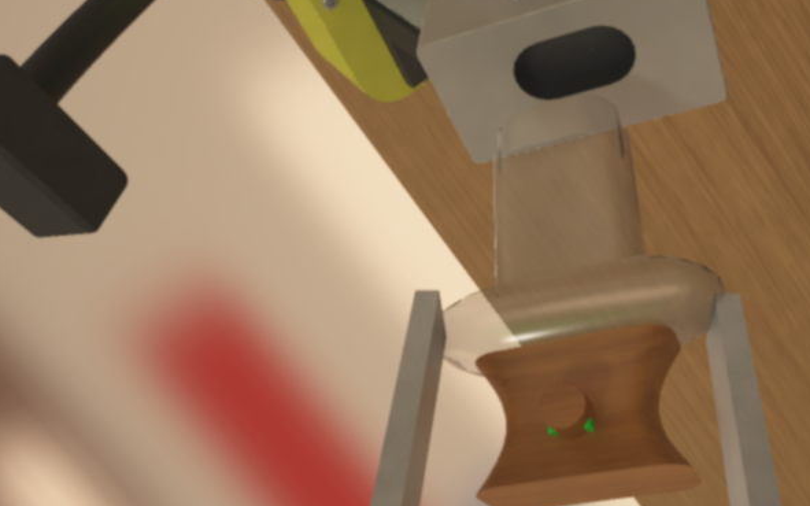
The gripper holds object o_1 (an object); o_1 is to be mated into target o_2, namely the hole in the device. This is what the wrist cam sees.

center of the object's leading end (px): x=558, y=123
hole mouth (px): x=573, y=64
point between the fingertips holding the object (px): x=575, y=314
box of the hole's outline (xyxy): [513, 25, 635, 99]
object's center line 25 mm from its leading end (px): x=567, y=232
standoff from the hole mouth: 11.9 mm
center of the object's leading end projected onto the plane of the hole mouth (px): x=558, y=86
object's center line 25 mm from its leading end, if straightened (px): x=558, y=215

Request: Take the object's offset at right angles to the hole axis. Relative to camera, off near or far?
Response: Far

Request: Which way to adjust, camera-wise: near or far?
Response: Near.

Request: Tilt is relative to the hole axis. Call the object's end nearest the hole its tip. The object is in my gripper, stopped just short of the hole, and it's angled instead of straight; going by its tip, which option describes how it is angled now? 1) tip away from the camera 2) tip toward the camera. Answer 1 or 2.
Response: 2

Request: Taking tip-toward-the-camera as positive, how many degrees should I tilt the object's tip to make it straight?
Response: -11.4 degrees

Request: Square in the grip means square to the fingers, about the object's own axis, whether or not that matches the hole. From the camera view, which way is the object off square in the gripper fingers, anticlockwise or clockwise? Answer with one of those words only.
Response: anticlockwise

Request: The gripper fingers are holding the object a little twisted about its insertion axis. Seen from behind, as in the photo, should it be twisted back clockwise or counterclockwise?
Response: Clockwise

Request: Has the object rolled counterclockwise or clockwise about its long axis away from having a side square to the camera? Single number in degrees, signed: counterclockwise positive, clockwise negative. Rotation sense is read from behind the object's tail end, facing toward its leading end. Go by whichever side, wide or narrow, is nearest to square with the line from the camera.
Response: +14.4
